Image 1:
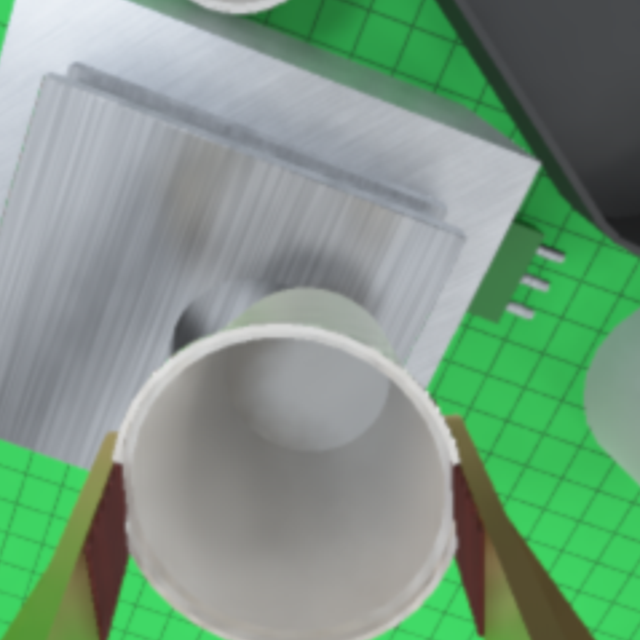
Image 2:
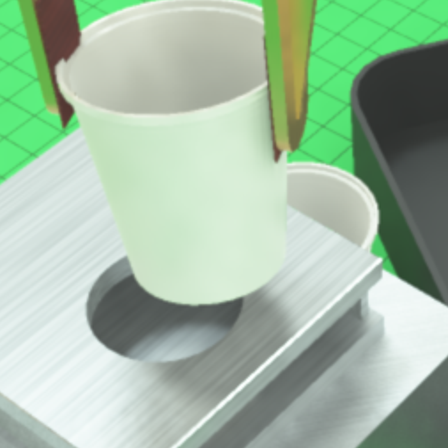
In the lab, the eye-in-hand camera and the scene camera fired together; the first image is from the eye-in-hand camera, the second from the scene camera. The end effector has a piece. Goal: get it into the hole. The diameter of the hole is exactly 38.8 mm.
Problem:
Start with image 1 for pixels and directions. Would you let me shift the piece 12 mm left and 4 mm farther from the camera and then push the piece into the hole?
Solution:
No. Swing the piece's tail end 5° right and 8° farther from the camera, pivoting on its tip. Then make that move, and guide it straight in.
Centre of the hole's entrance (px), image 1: [252, 356]
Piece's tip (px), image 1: [306, 372]
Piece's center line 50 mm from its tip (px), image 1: [285, 479]
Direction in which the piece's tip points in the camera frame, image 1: [0.14, -0.18, 0.97]
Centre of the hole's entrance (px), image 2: [164, 301]
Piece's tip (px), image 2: [209, 256]
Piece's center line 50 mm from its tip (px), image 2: [179, 74]
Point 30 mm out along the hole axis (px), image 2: [148, 214]
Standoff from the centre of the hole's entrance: 16 mm
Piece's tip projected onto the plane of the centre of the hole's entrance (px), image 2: [216, 299]
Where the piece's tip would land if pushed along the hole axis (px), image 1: [305, 341]
